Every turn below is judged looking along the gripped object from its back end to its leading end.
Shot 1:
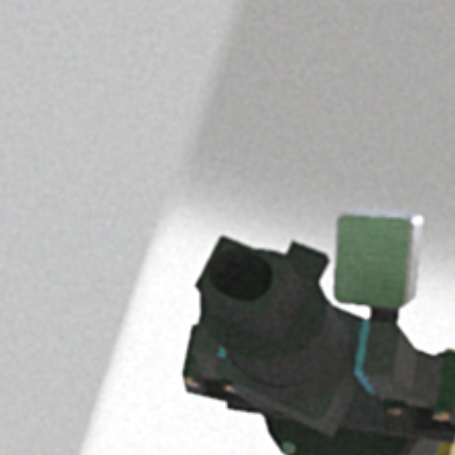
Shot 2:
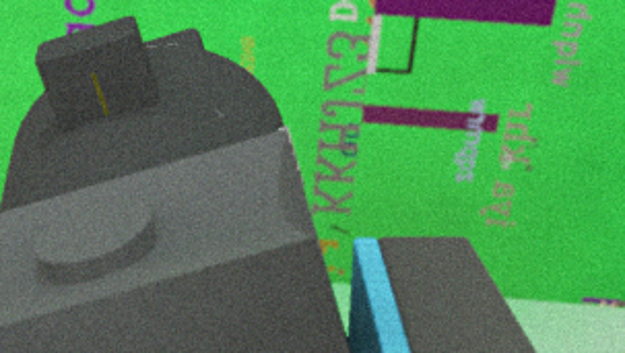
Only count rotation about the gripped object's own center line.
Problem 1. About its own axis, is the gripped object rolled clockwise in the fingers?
no
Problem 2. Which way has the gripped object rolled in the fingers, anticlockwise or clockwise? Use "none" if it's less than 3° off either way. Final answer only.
anticlockwise
